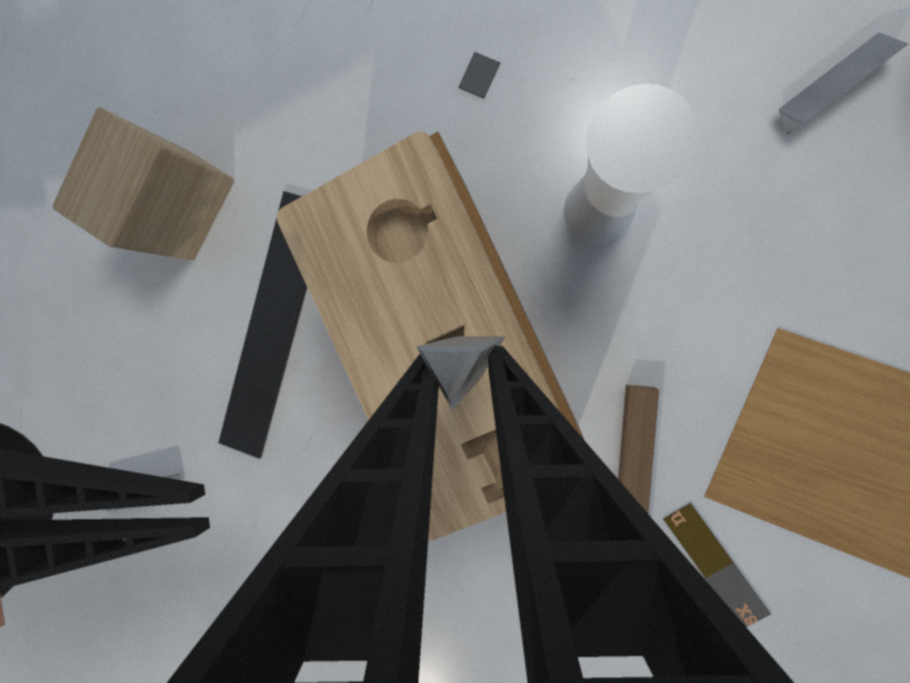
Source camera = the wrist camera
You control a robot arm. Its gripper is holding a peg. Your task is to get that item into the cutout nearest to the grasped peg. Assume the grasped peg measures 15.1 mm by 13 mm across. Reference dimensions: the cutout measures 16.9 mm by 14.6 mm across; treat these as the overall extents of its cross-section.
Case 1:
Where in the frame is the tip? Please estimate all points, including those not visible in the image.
(481, 350)
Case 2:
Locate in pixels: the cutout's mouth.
(449, 345)
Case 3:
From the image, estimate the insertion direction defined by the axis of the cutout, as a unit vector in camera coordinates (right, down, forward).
[0.17, -0.05, 0.98]
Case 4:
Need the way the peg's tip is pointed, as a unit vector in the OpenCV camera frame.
[0.17, -0.05, 0.98]
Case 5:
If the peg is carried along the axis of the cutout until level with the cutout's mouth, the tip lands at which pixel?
(489, 345)
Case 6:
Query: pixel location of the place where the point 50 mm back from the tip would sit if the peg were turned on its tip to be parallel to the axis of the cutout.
(455, 366)
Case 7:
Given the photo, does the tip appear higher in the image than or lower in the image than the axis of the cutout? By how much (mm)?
higher, 0.3 mm
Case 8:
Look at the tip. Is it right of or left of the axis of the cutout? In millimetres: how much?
right, 15.0 mm
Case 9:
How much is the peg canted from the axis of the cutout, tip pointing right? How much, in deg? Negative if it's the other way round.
0
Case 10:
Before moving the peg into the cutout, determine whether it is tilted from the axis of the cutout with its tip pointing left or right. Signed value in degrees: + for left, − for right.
0
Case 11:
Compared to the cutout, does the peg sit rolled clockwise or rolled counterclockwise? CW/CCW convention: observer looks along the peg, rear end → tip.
clockwise
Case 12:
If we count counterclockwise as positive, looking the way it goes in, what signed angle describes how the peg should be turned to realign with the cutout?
25°
